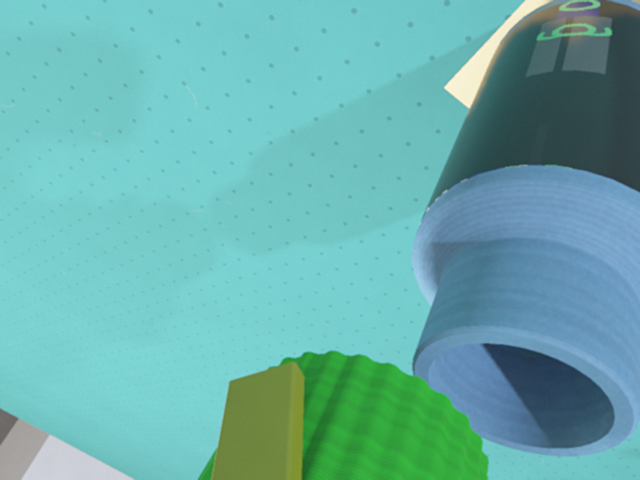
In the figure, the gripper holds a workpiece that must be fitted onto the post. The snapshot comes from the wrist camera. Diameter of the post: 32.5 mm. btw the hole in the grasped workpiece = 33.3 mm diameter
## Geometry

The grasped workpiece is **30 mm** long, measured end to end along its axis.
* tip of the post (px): (514, 399)
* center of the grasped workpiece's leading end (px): (362, 443)
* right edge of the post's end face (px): (625, 438)
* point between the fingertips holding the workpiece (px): (329, 471)
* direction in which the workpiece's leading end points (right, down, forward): [0.33, -0.51, 0.79]
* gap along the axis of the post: 11.4 mm
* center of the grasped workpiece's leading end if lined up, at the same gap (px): (501, 470)
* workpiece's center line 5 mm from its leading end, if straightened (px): (350, 473)
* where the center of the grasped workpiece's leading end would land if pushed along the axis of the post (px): (385, 384)

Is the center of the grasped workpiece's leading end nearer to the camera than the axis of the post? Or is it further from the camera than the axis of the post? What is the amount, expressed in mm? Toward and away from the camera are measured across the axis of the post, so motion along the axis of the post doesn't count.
further, 9.2 mm

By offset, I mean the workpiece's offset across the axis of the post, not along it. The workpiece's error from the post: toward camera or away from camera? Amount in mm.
Away from camera, 9.2 mm.

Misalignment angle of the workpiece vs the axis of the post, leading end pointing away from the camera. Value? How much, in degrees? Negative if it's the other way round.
13

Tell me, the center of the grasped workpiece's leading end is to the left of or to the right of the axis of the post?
left

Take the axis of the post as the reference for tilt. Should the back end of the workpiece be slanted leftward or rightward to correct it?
It should be slanted leftward.

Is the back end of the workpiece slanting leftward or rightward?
It slants rightward.
